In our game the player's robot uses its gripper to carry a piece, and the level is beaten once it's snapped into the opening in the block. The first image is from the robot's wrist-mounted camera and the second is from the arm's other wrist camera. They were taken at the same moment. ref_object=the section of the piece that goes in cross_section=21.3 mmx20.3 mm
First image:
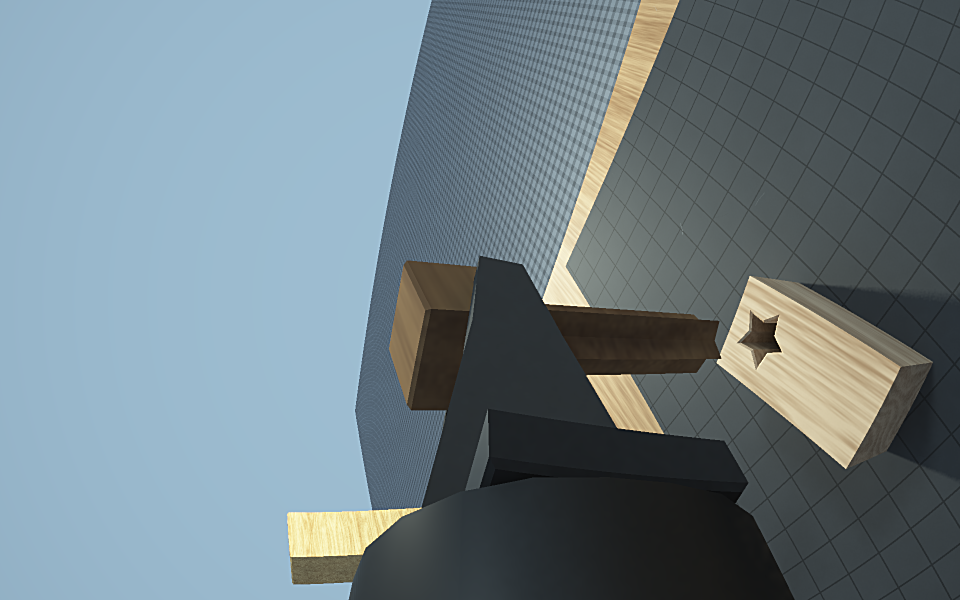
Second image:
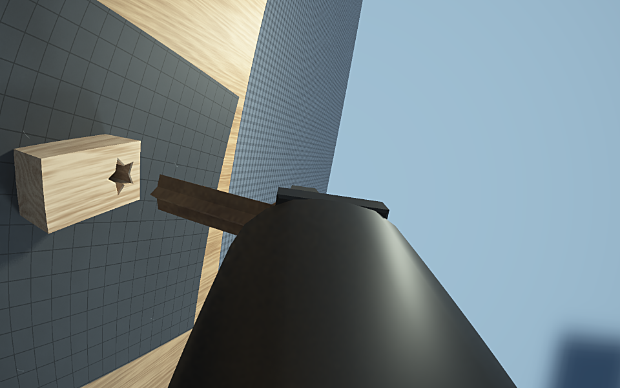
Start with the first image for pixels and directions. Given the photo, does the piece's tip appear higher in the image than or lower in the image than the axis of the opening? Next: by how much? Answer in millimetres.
Lower, 2 mm

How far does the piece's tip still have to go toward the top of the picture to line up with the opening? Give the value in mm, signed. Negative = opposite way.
+2

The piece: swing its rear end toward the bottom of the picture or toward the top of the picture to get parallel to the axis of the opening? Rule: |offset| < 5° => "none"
none

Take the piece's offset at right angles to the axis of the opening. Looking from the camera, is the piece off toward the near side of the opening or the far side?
Near side

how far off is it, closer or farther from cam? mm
closer, 4 mm

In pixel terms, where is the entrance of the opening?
(760, 338)

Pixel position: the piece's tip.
(702, 342)

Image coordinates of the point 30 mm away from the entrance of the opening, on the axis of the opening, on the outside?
(715, 338)

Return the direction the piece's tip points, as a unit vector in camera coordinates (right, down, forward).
[0.92, 0.06, 0.38]

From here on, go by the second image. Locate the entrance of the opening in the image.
(122, 175)

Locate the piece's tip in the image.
(162, 190)

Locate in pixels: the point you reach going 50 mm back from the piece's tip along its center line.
(234, 212)

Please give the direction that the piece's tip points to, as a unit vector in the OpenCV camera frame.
[-0.94, -0.23, 0.24]

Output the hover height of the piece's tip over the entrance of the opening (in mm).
41 mm

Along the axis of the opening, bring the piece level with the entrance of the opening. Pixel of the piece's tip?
(117, 177)

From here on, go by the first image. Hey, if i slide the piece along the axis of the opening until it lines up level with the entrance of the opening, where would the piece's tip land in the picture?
(767, 342)
